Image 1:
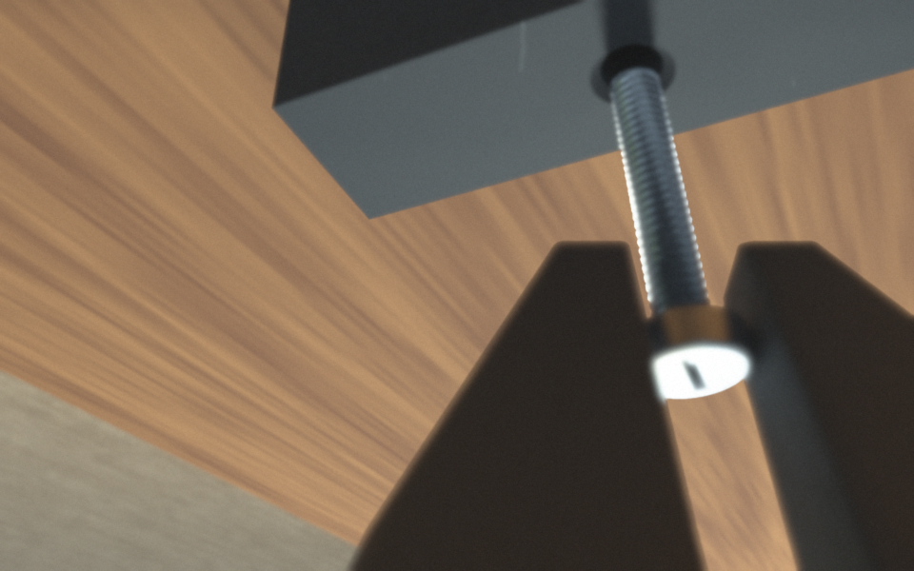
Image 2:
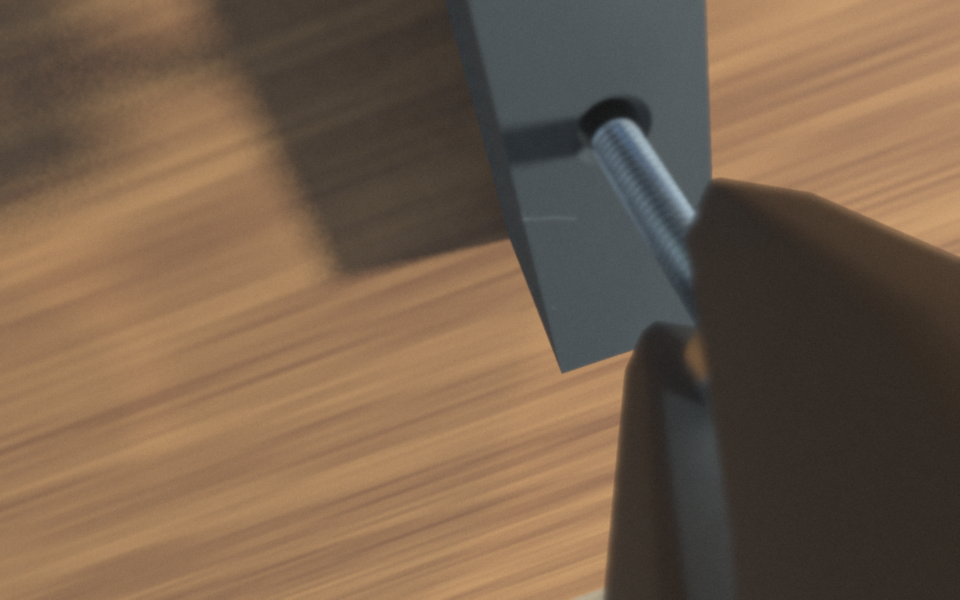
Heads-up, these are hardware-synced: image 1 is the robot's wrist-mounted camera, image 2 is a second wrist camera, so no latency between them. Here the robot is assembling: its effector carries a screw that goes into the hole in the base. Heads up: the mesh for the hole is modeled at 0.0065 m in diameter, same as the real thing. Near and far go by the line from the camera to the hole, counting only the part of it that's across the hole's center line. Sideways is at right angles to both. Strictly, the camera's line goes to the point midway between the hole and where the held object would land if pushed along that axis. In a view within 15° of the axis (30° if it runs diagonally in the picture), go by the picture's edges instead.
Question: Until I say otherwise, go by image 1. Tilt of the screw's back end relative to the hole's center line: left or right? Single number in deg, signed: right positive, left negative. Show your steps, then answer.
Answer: Tip at (634, 84)
30 mm back along its center line: (688, 345)
If it were straight, that would be at (673, 345)
The difference has a component of 14.2 px right
At about 12.51 px/mm, that's 14.2 / 12.51 = 1.1 mm
Its back end leans asin(1.1 / 30) = 2° that way, so its tip points left
So: +2

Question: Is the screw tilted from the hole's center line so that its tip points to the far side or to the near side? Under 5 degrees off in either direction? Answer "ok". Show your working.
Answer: If it were straight, the screw would be seen about 45° from end-on
It's seen about 46° from end-on
Its back end leans 46 - 45 = 1° to the far side, so its tip points to the near side
So: ok

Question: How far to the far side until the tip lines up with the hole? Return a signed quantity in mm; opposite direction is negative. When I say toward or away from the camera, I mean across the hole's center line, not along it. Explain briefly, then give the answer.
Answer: Image 1: tip at (634, 84), hole at (632, 75)
Image 2: tip at (614, 138), hole at (611, 130)
Let g be the gap along the axis, d the offset away from image 1's camera, and s the offset to the right in image 1
s ≈ 0.1 mm
In image 1 it looks 0.9 mm out along the axis: 0.7 g + 0.71 d = 0.9
In image 2 it looks -0.1 mm across the axis (right is positive): 0.91 d + 0.42 s = -0.1
Solving: g = 1.4 mm, d = -0.2 mm
So: +0.2
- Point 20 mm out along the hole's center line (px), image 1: (656, 234)
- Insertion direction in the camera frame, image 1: [0.00, -0.84, 0.54]
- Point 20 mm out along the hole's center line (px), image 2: (687, 263)
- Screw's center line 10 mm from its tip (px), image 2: (651, 197)
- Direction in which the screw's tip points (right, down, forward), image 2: [-0.24, -0.67, 0.70]
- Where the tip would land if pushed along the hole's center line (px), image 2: (609, 130)
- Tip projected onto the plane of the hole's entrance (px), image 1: (633, 74)

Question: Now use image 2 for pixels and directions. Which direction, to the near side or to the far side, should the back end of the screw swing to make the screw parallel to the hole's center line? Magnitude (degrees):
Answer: Far side, 2 degrees

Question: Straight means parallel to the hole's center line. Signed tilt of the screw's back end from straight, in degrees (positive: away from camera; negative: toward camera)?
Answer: -2°

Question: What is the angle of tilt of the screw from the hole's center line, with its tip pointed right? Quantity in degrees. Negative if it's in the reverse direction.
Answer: -2

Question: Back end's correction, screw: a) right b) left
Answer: b
